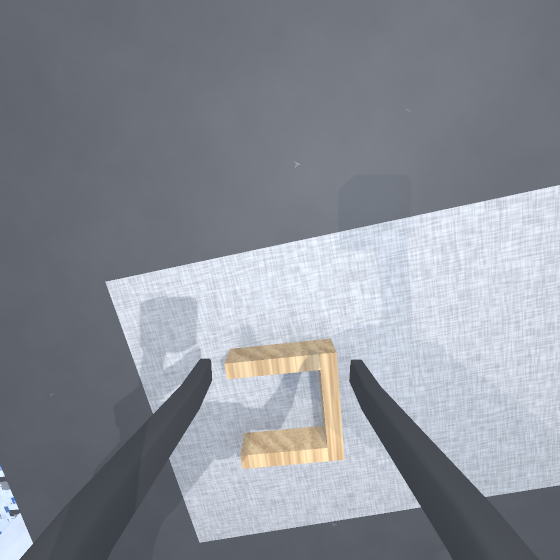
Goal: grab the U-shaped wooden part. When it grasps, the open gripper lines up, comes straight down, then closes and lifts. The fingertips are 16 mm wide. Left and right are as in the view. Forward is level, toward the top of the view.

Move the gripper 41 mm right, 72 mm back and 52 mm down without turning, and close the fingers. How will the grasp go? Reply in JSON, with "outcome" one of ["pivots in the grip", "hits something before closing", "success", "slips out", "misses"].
{"outcome": "misses"}
